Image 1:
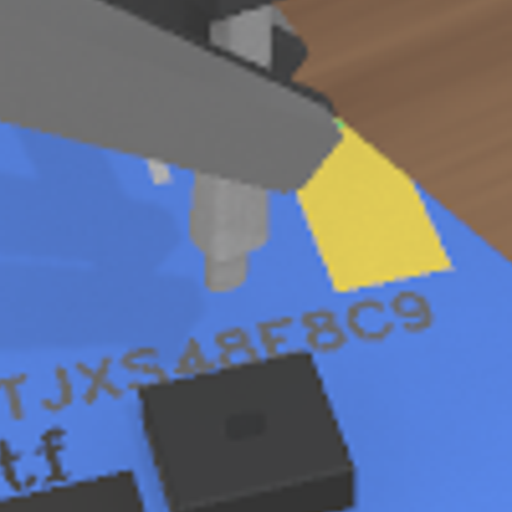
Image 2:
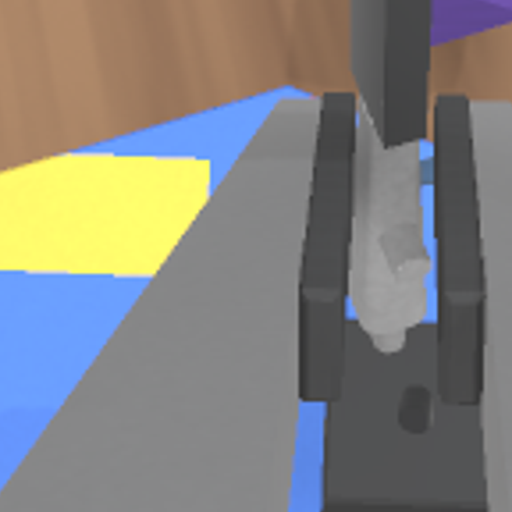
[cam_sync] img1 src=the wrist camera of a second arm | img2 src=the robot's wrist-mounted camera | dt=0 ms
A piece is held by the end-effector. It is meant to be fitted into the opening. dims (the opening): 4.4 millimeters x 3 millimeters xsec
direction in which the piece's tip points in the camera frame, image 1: [-0.13, 0.68, 0.72]
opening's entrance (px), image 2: (415, 409)
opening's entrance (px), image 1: (245, 425)
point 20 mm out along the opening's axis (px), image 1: (235, 273)
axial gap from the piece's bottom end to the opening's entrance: 15.8 mm
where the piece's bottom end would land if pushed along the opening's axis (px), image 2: (375, 409)
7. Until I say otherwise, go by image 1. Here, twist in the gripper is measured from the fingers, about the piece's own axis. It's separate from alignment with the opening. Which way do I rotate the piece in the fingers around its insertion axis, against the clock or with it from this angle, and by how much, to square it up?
With the clock, 20°
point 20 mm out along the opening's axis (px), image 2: (433, 309)
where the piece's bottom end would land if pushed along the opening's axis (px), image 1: (234, 398)
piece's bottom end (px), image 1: (225, 281)
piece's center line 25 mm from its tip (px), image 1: (240, 41)
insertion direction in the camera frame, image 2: [-0.05, 0.50, 0.86]
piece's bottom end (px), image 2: (385, 332)
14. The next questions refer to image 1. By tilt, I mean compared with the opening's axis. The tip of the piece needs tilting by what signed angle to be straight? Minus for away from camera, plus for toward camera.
-4°
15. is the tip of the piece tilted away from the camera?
no
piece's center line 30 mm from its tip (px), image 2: (388, 91)
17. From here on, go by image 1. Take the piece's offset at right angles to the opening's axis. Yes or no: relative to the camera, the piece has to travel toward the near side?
Yes
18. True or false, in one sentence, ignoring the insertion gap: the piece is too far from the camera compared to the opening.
True, it is too far from the camera.
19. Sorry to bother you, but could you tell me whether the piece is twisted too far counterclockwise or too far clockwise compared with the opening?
Counterclockwise
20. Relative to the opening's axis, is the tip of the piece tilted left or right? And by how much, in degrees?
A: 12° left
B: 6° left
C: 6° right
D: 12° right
B
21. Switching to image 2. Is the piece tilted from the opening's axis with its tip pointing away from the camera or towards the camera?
towards
